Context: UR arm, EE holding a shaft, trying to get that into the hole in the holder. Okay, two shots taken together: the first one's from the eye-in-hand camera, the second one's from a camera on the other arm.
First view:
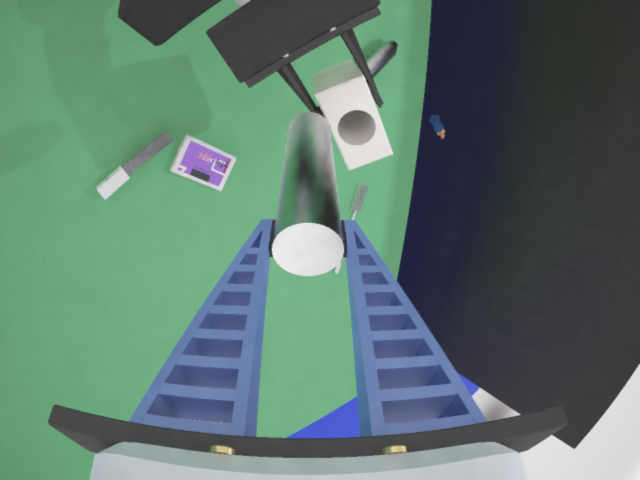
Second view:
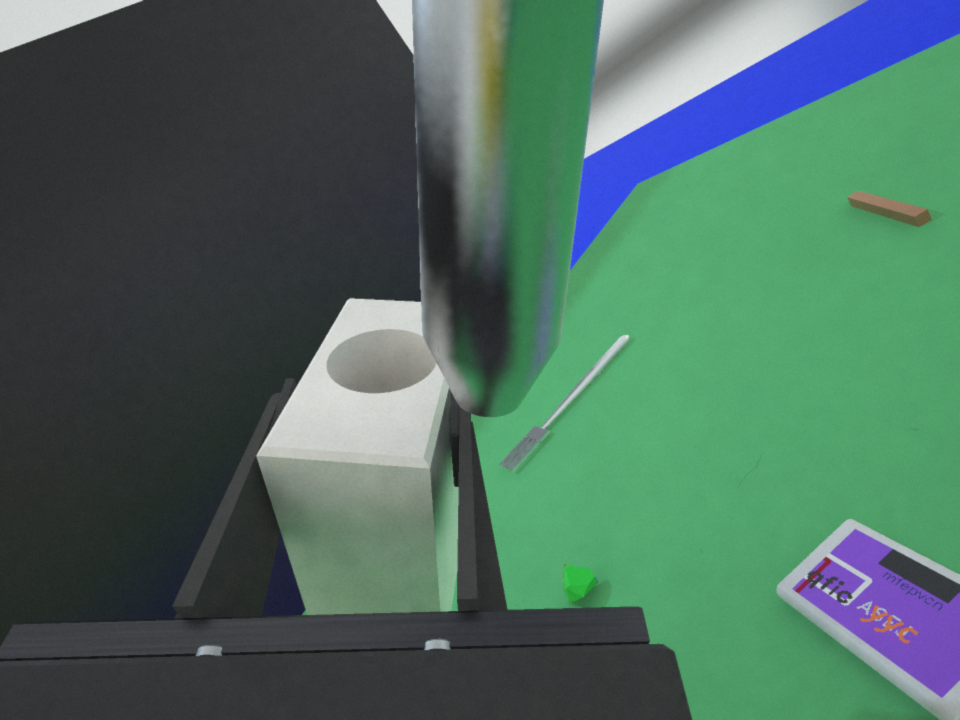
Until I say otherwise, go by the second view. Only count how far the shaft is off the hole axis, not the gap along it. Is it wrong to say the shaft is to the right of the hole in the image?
No
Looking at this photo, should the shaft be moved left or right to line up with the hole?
It should be moved left.
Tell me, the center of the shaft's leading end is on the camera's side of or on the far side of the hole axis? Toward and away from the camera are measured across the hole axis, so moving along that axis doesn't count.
Camera's side
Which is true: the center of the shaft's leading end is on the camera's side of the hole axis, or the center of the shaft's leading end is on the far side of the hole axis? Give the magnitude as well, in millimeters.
Camera's side, 23.3 mm
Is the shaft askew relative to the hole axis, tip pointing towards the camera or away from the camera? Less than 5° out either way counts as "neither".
neither
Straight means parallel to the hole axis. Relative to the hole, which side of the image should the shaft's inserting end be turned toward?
Right
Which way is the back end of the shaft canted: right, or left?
It's canted right.
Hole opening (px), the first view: (356, 128)
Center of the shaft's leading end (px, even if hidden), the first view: (309, 122)
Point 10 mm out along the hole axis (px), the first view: (358, 133)
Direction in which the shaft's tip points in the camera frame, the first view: [-0.02, -0.66, 0.75]
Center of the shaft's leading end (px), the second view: (488, 395)
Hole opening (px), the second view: (382, 358)
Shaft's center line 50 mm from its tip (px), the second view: (501, 130)
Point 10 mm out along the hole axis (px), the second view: (378, 322)
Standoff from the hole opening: 5.7 mm
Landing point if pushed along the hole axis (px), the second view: (488, 417)
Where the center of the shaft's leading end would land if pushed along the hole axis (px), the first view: (309, 119)
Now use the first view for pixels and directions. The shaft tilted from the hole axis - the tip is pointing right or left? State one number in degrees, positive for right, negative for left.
1
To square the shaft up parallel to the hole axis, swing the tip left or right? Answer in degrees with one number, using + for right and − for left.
-1
